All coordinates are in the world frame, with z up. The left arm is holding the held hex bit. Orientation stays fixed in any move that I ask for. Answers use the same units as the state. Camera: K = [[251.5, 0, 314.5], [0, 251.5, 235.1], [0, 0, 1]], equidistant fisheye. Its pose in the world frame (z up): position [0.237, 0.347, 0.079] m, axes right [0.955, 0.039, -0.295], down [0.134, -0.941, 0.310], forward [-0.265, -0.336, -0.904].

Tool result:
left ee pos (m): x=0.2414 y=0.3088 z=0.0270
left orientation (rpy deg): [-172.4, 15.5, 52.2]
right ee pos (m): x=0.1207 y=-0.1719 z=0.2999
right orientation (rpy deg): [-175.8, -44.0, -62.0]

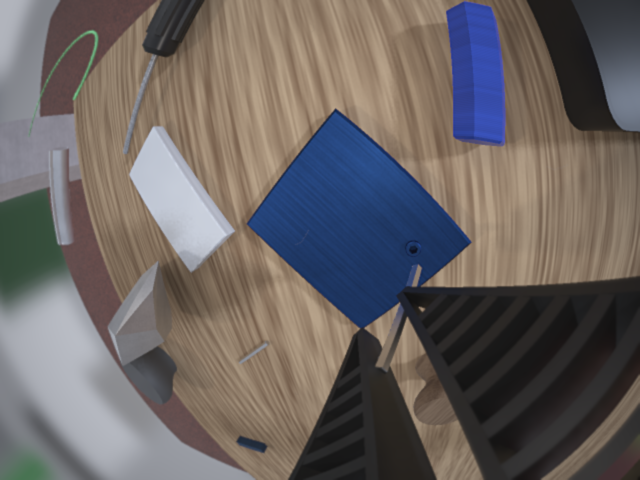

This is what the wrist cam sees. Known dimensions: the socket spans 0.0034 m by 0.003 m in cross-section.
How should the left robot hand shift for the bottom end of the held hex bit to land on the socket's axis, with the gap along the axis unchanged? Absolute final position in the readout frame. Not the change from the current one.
x=0.2413 y=0.3088 z=0.0270

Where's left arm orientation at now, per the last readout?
[-172.4, 15.5, 52.2]

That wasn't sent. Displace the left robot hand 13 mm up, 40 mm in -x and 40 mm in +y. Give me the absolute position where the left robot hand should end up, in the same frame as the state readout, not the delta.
x=0.2014 y=0.3488 z=0.0400
